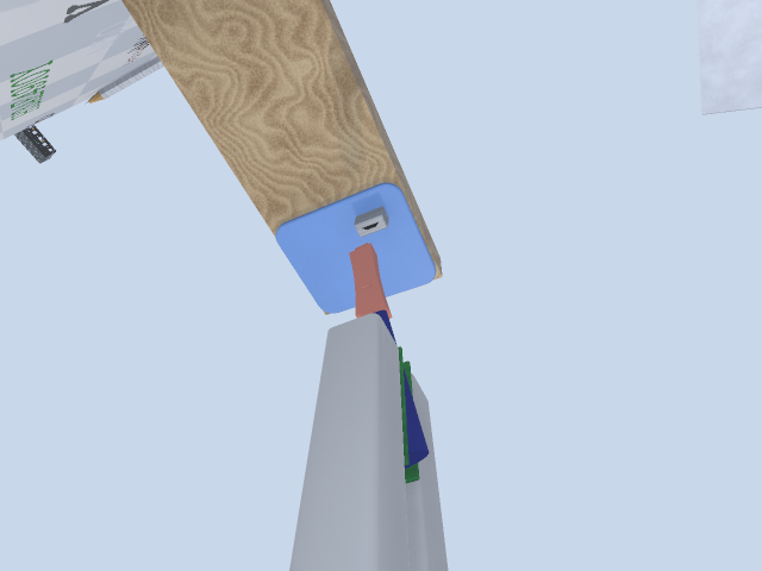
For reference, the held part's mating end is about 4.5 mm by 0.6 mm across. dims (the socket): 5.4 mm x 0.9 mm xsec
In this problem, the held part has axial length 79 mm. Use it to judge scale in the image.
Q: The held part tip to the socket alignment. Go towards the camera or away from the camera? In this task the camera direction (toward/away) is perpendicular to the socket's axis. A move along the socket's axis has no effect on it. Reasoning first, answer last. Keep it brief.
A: Tip at (361, 246), socket at (370, 226)
Gap along the axis ≈ 11.3 mm
Pushed straight in, it lands at (365, 229)
Its miss has a component of 3.4 px away from the camera
Scale that way ≈ 2.75 px/mm
Offset = 3.4 / 2.75 = 1.2 mm
So: towards

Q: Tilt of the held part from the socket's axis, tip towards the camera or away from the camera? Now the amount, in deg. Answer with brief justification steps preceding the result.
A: Tip at (361, 246)
30 mm back along its center line: (370, 294)
If it were straight, that would be at (349, 306)
The difference has a component of 14.0 px towards the camera
At about 3.25 px/mm, that's 14.0 / 3.25 = 4.3 mm
Its rear end leans asin(4.3 / 30) = 8° that way, so its tip points away from the camera
So: away, 8 degrees

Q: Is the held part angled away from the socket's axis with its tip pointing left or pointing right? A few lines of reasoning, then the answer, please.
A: Tip at (361, 246)
30 mm back along its center line: (370, 294)
If it were straight, that would be at (349, 306)
The difference has a component of 17.8 px right
At about 4.09 px/mm, that's 17.8 / 4.09 = 4.4 mm
Its rear end leans asin(4.4 / 30) = 8° that way, so its tip points left
So: left

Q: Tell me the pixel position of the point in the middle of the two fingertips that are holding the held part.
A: (380, 362)

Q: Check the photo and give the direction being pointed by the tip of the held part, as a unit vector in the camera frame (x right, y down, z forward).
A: [-0.11, -0.47, 0.88]
